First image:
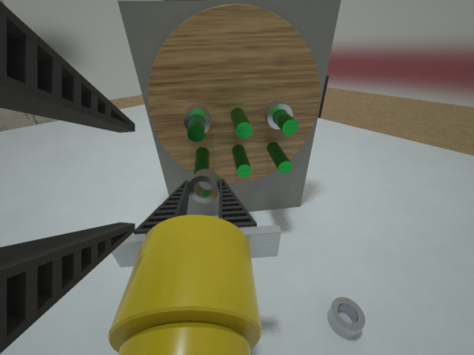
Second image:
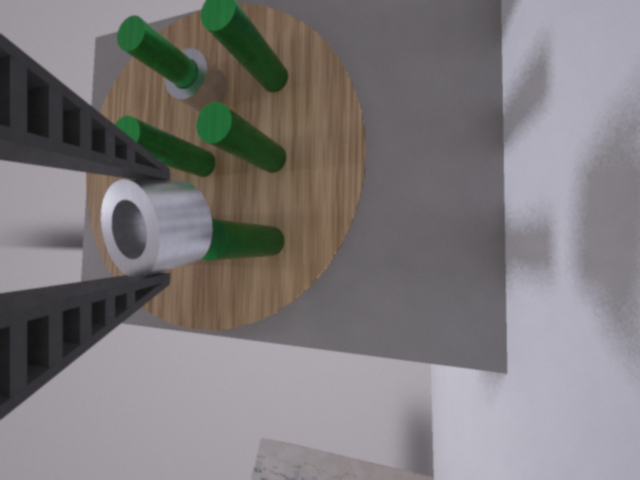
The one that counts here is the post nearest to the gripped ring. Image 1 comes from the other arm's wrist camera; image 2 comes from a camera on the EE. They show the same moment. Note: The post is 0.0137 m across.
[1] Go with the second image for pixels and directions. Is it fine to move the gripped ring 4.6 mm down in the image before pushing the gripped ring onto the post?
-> No. Tilt the gripped ring's back end 10.8° up in the image and 10.4° toward the camera, pivoting on its leading end. Then make that move, and slide it straight on.
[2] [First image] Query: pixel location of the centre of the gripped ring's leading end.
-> [207, 181]
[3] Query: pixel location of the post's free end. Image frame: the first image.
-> [201, 174]
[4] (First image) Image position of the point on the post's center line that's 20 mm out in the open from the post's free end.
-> [201, 188]
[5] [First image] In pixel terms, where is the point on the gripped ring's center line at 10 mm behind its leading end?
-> [204, 187]
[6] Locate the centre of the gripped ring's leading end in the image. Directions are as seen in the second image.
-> [183, 222]
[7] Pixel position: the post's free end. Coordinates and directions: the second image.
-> [209, 239]
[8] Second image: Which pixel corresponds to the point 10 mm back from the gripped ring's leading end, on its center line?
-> [148, 227]
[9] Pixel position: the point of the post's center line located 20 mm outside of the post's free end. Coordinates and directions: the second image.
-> [158, 238]
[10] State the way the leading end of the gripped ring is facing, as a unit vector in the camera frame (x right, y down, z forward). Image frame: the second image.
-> [0.48, -0.12, 0.87]
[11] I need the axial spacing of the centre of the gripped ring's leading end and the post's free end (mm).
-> 11.7
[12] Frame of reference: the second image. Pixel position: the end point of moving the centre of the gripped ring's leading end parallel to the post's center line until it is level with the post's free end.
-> [210, 225]
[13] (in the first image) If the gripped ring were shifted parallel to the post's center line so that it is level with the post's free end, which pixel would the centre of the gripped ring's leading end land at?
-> [207, 174]
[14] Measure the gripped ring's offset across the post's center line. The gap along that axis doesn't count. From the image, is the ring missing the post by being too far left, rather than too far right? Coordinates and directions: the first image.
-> No
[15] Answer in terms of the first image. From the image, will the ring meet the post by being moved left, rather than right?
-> Yes
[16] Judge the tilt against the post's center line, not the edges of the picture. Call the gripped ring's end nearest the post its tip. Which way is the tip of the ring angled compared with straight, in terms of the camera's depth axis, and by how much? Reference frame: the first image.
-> Away from the camera, 9.6°
